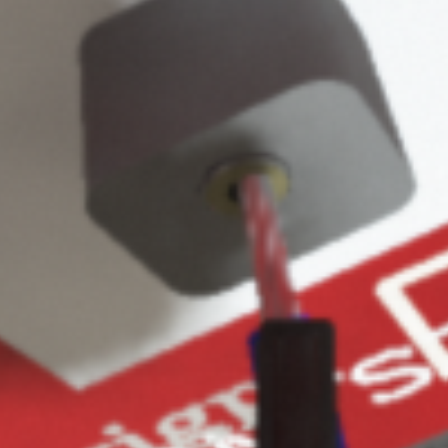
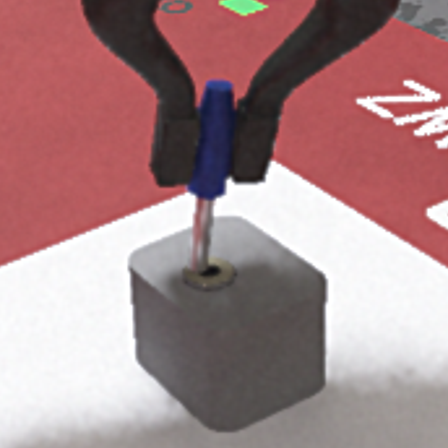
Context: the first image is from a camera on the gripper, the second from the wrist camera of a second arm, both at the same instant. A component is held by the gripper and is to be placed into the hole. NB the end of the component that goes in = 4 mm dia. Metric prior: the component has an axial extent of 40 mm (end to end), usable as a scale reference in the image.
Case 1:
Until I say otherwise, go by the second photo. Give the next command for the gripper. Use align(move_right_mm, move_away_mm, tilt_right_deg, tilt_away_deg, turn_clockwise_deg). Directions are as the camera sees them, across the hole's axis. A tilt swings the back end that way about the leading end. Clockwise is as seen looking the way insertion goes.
align(2.2, -0.4, -8, -2, 0)
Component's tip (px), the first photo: (253, 179)
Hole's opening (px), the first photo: (247, 190)
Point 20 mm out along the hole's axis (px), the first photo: (278, 350)
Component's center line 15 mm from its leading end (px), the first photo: (278, 305)
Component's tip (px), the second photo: (197, 268)
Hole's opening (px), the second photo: (208, 270)
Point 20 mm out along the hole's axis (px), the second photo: (205, 184)
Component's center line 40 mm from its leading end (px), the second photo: (219, 85)
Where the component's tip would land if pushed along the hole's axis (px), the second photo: (197, 270)
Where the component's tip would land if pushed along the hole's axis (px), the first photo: (253, 177)
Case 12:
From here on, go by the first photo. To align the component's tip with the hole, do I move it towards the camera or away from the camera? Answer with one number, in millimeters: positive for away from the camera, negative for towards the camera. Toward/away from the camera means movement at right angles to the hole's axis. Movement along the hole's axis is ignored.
2.1
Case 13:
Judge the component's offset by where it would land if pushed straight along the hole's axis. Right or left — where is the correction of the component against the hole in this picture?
Left
